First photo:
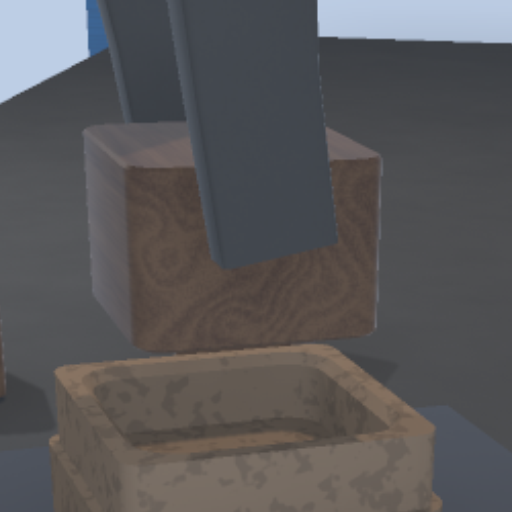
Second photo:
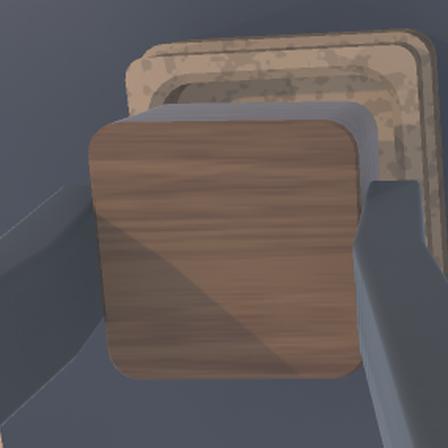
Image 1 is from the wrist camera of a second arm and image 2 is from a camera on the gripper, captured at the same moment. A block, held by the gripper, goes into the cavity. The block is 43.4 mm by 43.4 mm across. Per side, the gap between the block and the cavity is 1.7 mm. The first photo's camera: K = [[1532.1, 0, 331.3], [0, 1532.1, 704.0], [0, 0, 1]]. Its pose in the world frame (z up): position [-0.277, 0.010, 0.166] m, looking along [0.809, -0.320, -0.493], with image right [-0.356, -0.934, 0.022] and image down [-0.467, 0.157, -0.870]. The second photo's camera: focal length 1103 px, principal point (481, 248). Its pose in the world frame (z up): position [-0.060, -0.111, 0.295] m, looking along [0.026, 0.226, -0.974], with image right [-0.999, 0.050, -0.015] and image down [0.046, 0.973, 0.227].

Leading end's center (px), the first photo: (230, 312)
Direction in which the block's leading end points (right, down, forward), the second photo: [0.02, -0.23, 0.97]
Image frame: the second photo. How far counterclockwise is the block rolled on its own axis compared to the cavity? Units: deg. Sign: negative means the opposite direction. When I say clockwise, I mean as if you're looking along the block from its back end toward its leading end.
-2
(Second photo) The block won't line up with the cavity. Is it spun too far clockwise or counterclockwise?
It's spun 2° too far clockwise.
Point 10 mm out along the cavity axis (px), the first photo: (236, 344)
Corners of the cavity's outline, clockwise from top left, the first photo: (84, 372), (311, 352), (402, 425), (147, 453)
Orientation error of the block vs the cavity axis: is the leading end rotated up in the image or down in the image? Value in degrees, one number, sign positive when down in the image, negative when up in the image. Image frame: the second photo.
0
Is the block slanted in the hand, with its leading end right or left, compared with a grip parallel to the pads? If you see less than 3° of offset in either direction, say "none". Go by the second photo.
none
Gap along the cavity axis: 16.0 mm
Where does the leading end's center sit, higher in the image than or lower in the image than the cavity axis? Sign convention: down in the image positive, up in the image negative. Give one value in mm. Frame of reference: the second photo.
1.2
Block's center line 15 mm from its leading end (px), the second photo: (248, 235)
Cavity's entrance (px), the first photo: (237, 398)
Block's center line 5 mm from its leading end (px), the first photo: (229, 284)
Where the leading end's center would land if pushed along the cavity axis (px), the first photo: (231, 398)
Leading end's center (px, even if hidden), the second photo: (266, 217)
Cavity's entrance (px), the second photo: (281, 196)
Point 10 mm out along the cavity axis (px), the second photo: (271, 205)
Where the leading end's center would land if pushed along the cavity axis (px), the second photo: (282, 201)
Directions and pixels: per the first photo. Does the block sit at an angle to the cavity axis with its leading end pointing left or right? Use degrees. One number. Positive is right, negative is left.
0
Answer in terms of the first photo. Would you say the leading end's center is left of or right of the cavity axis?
Left
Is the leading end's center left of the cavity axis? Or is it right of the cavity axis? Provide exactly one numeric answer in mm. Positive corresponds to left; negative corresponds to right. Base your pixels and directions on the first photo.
1.1
